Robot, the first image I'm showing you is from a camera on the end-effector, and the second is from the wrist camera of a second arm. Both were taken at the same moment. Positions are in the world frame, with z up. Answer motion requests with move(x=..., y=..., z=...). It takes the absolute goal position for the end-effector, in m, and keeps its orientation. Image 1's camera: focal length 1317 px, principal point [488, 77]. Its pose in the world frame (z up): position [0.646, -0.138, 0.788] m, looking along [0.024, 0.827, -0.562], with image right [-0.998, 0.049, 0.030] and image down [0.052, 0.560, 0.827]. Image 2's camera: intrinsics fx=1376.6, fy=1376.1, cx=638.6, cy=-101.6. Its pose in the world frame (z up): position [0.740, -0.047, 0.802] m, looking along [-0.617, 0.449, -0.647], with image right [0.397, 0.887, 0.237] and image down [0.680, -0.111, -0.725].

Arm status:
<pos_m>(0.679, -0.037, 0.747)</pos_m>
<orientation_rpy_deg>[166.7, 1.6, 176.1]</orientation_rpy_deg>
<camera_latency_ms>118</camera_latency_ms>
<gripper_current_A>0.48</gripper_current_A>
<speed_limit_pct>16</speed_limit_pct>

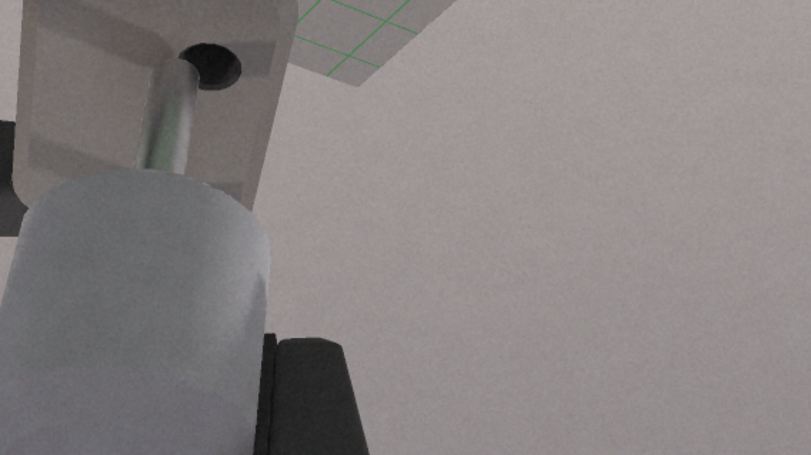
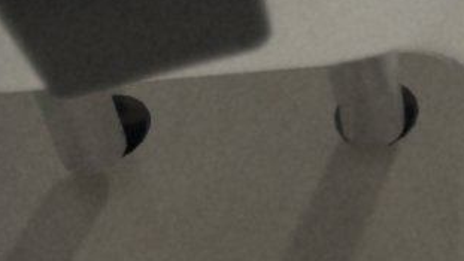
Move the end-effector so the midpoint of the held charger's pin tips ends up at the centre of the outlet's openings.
move(x=0.677, y=-0.036, z=0.746)
